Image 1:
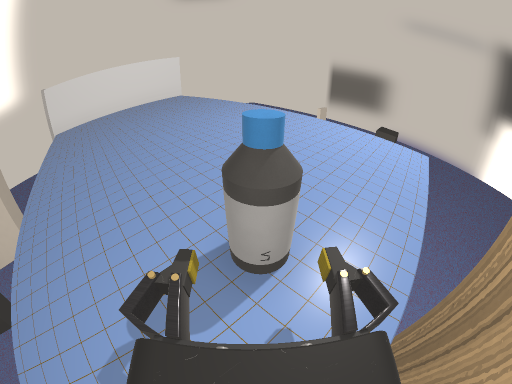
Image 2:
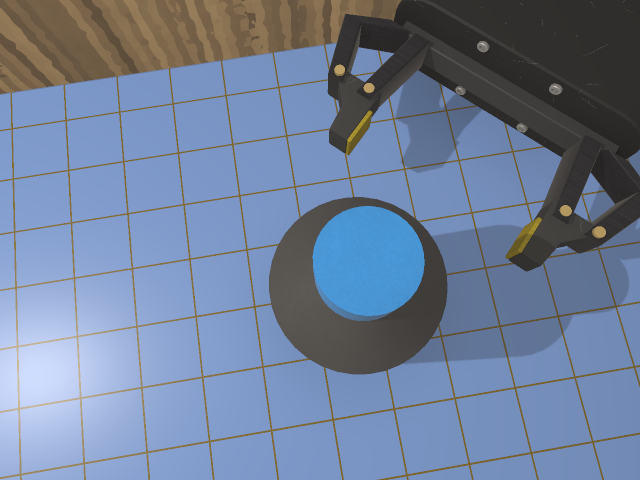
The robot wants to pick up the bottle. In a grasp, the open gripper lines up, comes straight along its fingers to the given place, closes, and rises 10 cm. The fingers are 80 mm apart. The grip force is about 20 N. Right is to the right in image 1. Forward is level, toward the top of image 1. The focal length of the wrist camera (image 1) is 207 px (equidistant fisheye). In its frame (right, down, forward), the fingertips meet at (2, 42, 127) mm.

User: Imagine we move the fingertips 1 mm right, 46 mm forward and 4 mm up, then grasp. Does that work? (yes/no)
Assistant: yes

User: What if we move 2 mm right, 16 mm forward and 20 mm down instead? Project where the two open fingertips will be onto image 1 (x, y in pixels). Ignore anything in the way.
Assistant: (208, 256) and (311, 254)

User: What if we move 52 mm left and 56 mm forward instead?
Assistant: (155, 202) and (243, 203)

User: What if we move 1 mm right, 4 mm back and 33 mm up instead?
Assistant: (186, 224) and (336, 222)

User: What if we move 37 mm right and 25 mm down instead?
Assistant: (254, 279) and (356, 270)

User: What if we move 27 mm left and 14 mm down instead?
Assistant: (166, 265) and (278, 268)

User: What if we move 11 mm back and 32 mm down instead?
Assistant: (203, 293) and (312, 291)

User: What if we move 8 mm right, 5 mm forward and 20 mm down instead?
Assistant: (214, 268) and (322, 265)

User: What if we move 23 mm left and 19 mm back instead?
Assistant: (157, 276) and (289, 280)
